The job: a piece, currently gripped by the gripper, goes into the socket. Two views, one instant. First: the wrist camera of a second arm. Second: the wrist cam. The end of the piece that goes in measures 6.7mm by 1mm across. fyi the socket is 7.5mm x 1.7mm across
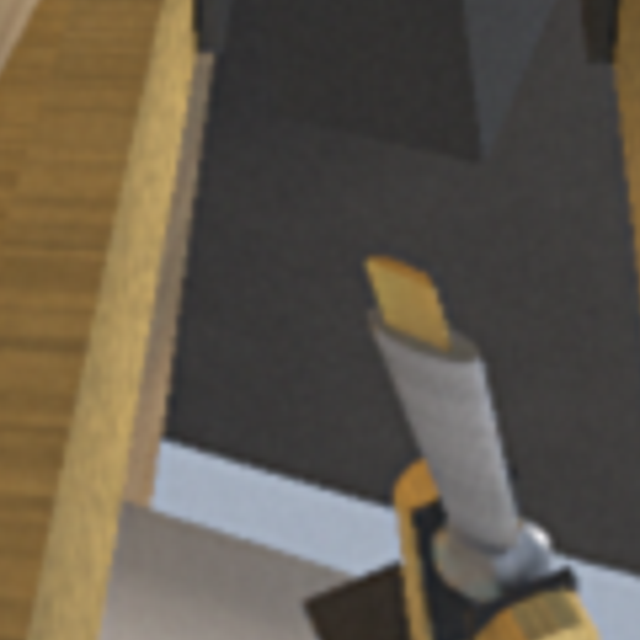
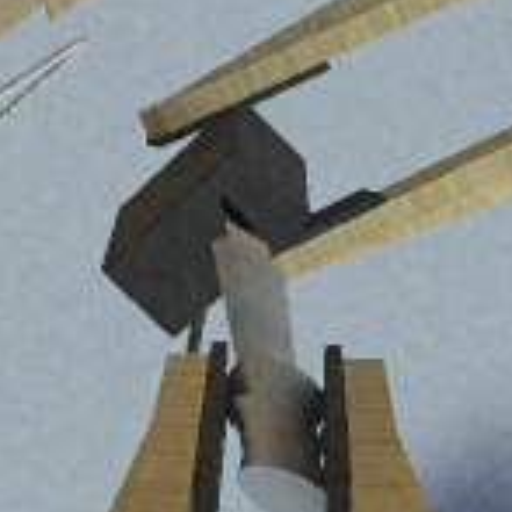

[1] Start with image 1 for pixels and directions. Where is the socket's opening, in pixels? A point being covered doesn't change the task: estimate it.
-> (419, 66)

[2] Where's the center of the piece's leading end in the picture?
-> (402, 270)

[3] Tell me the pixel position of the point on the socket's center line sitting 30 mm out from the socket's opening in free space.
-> (454, 299)

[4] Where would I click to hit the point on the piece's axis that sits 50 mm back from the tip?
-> (501, 582)

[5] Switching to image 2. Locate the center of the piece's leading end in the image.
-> (245, 235)

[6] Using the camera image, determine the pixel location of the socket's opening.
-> (235, 216)

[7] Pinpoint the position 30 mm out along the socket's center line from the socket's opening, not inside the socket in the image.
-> (231, 291)

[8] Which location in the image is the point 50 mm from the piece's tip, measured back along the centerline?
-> (276, 424)

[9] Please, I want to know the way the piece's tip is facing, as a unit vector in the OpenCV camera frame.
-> [-0.10, -0.47, 0.88]

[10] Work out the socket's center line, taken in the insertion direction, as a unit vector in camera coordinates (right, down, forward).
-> [-0.02, -0.42, 0.91]

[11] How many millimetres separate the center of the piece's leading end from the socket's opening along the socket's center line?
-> 20.8 mm

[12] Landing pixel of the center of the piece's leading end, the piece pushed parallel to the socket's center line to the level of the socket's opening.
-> (247, 188)

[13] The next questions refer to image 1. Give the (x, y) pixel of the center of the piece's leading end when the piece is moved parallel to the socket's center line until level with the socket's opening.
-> (372, 104)

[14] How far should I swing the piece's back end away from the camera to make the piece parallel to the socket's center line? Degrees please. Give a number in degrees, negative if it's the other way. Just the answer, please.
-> 3.3

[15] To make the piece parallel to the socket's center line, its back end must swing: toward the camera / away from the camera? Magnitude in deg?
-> away, 3.3 degrees

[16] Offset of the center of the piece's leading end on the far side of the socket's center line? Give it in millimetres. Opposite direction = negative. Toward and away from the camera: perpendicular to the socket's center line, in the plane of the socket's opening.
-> -2.8

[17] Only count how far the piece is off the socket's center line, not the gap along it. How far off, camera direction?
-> 2.8 mm too close to the camera.

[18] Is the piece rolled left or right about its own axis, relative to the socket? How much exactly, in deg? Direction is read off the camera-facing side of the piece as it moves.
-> left, 13.2 degrees

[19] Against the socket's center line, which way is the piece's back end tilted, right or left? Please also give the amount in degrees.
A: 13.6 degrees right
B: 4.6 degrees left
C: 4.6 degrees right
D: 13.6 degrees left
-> C

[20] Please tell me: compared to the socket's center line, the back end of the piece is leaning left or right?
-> right

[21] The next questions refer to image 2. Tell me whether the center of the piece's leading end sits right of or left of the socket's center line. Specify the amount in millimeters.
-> right, 1.4 mm

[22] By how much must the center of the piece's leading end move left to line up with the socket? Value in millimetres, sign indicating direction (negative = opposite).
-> 1.4
